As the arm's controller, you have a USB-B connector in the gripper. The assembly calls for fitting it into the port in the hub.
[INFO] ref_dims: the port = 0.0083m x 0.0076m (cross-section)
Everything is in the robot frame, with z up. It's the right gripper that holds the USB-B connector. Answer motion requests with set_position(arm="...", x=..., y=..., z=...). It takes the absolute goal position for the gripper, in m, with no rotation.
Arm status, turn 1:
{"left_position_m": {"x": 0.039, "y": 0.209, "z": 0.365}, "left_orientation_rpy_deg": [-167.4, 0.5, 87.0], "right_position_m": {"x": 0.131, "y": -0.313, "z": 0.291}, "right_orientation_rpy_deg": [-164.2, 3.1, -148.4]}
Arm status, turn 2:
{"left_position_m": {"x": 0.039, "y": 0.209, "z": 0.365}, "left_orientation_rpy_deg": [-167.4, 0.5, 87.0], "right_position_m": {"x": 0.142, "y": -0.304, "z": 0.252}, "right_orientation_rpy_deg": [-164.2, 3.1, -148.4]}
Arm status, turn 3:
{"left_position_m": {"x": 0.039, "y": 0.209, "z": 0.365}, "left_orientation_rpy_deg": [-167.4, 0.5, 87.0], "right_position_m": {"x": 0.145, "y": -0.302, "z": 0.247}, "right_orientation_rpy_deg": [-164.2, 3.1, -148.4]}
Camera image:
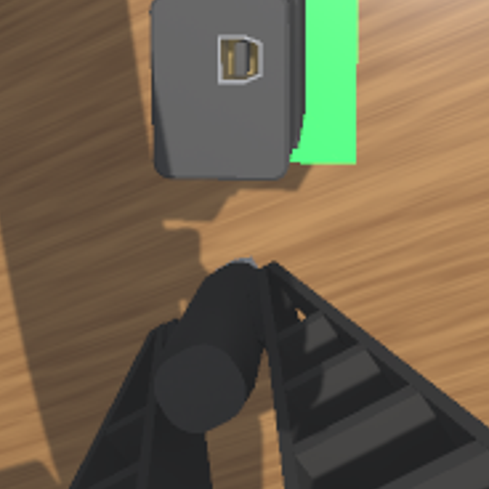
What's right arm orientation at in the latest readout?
[-164.2, 3.1, -148.4]

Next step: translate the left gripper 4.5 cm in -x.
set_position(arm="left", x=-0.006, y=0.209, z=0.365)
